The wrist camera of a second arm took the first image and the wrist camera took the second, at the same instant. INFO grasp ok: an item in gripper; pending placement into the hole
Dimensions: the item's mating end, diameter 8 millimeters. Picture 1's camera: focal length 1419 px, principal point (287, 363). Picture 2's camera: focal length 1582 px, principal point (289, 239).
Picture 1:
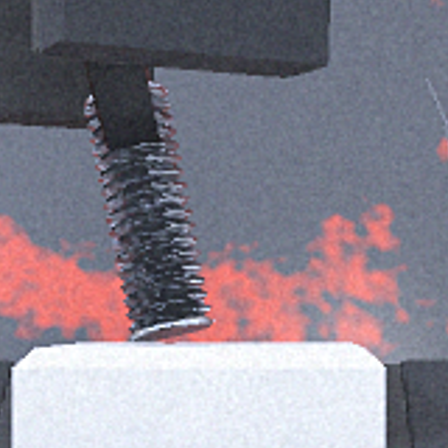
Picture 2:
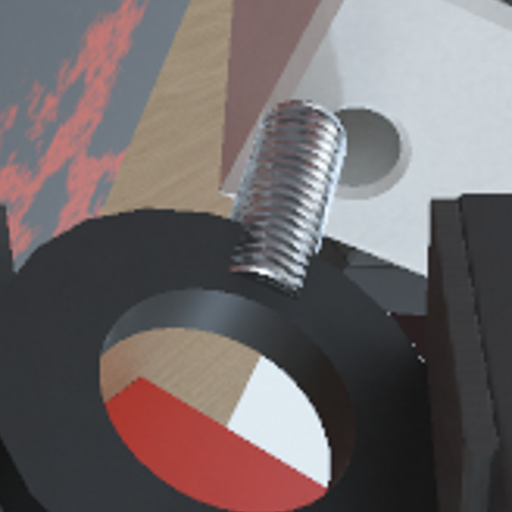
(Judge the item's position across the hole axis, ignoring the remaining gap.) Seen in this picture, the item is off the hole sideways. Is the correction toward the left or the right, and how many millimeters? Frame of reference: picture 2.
Toward the right, 5 mm
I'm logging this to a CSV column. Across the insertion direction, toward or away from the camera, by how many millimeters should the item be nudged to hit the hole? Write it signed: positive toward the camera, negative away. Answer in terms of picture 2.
-3
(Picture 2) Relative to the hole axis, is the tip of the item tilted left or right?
Right
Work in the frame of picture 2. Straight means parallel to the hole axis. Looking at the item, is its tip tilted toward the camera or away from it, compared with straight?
toward
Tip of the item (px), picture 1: (172, 332)
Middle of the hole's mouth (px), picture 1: (164, 344)
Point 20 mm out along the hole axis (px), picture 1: (164, 113)
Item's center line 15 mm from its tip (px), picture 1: (140, 173)
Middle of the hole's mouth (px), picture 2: (355, 152)
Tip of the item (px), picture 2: (304, 133)
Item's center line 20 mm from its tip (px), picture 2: (258, 284)
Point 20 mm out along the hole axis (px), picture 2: (364, 279)
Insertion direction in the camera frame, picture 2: [0.00, -0.55, 0.84]
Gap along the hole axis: 1 mm
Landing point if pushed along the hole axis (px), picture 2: (303, 128)
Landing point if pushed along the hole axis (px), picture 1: (172, 343)
